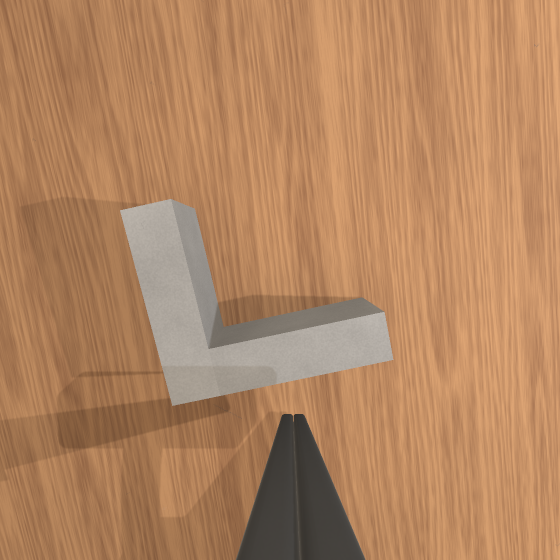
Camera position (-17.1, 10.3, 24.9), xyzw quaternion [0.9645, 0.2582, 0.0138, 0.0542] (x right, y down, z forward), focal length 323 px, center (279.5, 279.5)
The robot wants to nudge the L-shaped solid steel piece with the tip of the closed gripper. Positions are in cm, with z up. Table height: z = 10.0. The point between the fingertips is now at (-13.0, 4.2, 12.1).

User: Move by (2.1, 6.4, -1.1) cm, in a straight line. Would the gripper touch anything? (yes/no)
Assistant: yes
